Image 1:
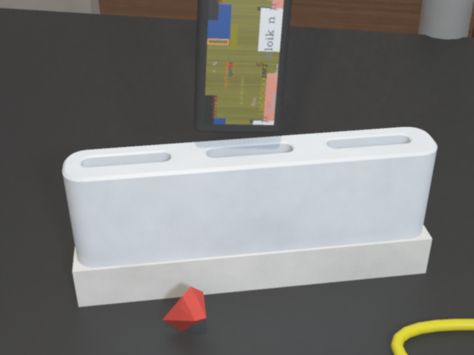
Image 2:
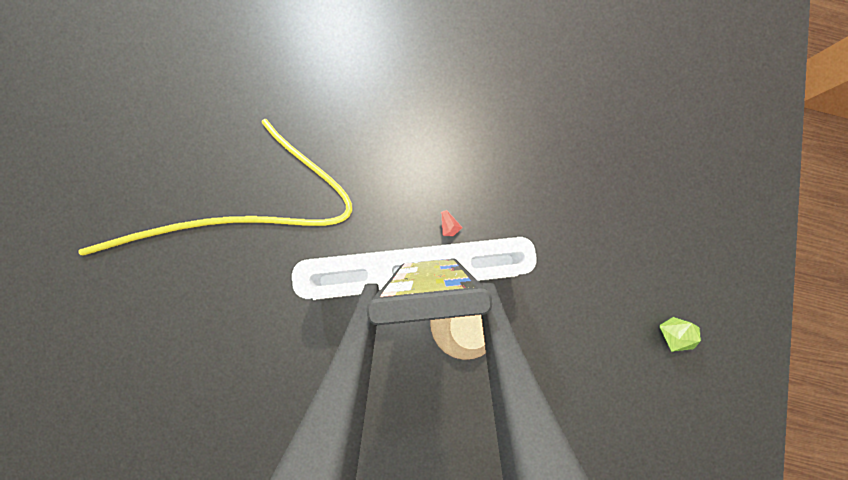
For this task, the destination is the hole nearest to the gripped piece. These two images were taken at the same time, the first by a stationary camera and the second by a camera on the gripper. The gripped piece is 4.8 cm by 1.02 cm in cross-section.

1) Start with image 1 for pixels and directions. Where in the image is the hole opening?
(249, 149)
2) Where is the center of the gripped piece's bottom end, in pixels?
(237, 130)
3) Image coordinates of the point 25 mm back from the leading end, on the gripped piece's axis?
(239, 85)
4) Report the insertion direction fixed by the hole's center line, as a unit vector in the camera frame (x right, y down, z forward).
[0.01, 0.84, 0.54]
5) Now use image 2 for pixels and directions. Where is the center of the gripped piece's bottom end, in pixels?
(429, 266)
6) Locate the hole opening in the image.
(420, 268)
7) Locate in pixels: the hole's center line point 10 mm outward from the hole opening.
(420, 267)
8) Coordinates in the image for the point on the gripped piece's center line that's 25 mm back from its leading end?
(429, 270)
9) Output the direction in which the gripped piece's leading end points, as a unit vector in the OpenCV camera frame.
[0.00, -0.04, 1.00]
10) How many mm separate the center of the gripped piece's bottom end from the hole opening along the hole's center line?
13 mm
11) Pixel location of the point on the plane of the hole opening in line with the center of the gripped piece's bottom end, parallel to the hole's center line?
(428, 267)
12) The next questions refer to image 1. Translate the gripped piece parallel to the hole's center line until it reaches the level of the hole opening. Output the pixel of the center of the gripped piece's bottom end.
(237, 150)
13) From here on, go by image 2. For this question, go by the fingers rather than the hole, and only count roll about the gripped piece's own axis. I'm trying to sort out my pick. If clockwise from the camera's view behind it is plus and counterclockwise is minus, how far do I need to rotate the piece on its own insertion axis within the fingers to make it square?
6°
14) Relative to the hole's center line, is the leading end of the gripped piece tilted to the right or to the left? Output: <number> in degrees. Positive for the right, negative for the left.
+4
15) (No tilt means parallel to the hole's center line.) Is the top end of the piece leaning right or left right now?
Left
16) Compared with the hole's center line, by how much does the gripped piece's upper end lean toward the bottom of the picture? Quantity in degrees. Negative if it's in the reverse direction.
+10
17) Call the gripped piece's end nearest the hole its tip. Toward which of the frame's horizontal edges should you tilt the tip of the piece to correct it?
Toward the bottom edge
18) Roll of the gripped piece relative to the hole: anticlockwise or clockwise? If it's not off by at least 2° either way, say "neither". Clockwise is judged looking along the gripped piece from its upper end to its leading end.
neither
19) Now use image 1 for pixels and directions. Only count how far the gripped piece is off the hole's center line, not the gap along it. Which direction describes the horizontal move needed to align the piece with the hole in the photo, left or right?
Right
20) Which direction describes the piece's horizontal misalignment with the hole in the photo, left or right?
Left
